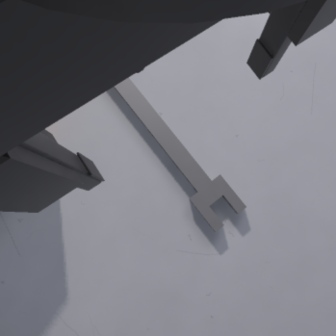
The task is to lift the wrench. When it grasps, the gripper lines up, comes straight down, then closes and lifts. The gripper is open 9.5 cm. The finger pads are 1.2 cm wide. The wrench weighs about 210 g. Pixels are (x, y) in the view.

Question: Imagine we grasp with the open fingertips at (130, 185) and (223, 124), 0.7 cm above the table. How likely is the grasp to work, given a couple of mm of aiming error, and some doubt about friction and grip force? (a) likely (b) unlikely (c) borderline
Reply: c
